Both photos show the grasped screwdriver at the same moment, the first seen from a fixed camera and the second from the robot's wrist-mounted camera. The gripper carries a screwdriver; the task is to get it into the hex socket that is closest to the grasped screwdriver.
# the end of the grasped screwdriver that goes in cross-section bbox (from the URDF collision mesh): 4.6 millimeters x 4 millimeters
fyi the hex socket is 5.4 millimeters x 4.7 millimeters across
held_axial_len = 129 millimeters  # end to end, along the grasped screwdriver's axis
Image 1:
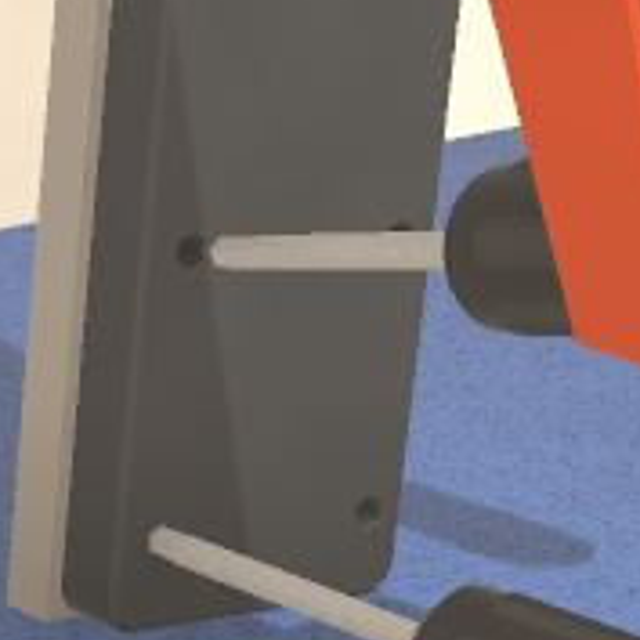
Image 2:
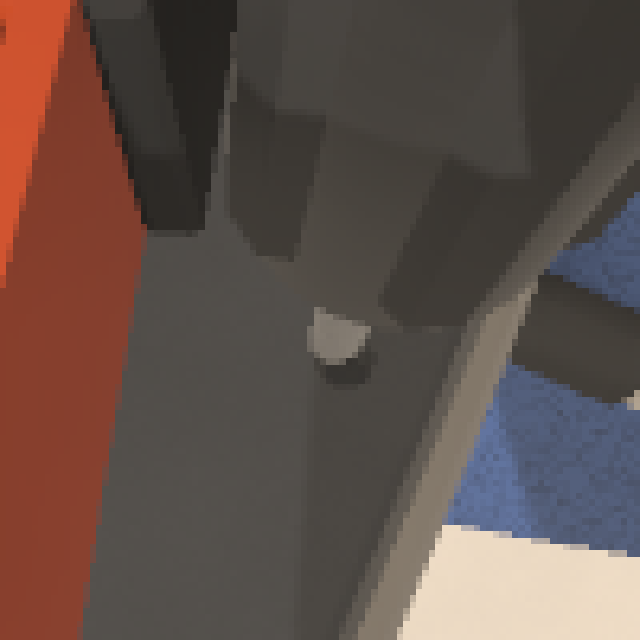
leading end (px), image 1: (222, 252)
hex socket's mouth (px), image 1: (191, 250)
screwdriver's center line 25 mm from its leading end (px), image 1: (326, 251)
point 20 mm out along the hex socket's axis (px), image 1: (290, 276)
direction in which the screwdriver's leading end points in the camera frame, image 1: [-0.42, -0.09, 0.90]
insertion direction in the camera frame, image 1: [-0.58, -0.26, 0.77]
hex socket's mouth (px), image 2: (345, 361)
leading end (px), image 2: (333, 340)
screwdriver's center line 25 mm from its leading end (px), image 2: (355, 288)
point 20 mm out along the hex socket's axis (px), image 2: (336, 268)
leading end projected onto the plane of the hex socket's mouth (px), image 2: (336, 365)
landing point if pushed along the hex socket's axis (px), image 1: (194, 245)
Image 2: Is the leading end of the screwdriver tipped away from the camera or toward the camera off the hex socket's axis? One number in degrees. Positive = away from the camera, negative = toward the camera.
14
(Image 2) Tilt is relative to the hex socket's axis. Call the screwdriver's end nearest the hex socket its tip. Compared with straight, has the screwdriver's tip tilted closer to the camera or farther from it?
Farther from the camera.
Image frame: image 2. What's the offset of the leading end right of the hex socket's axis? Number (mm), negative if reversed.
-0.8
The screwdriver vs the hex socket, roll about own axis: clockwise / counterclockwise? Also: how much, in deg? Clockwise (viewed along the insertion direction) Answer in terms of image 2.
Hard to tell from this view: somewhere between 2 degrees clockwise and 27 degrees counterclockwise. I'd look again from closer, or from another side.
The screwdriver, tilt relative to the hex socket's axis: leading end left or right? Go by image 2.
left
